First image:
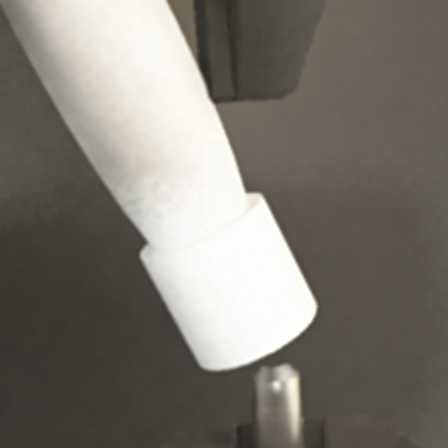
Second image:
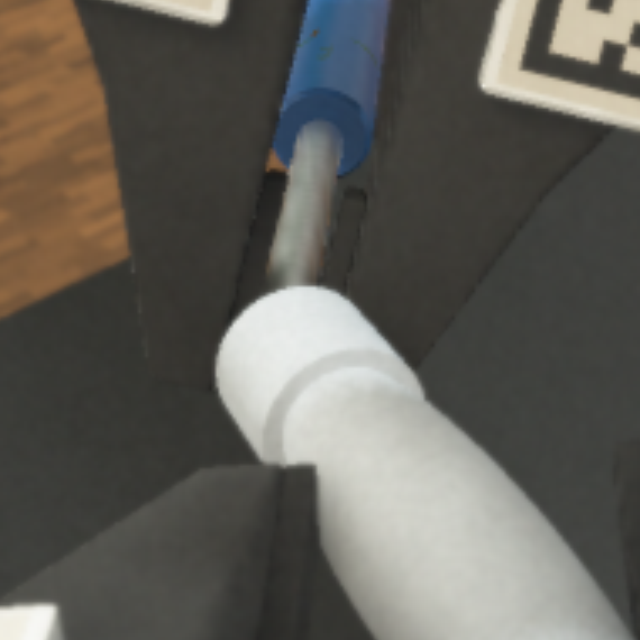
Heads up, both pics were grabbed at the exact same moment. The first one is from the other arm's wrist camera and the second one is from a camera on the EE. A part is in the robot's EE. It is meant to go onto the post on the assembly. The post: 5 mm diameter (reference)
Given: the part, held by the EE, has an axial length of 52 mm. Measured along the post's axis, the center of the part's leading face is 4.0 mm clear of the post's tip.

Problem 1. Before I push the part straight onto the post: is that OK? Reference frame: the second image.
No. Swing the part's rear end 22° left and 7° to the far side, pivoting on its leading end. Move the part 1.3 mm left and 3.8 mm to the far side. Then push it straight on.
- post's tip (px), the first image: [273, 363]
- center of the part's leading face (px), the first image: [258, 335]
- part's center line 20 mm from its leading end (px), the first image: [162, 152]
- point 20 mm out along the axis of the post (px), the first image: [260, 167]
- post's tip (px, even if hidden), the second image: [273, 372]
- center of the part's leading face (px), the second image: [292, 358]
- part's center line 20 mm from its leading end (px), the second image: [383, 476]
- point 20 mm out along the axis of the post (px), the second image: [245, 510]
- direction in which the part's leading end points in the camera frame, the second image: [-0.46, -0.30, 0.84]
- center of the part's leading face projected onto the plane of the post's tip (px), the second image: [297, 334]
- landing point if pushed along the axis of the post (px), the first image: [261, 375]
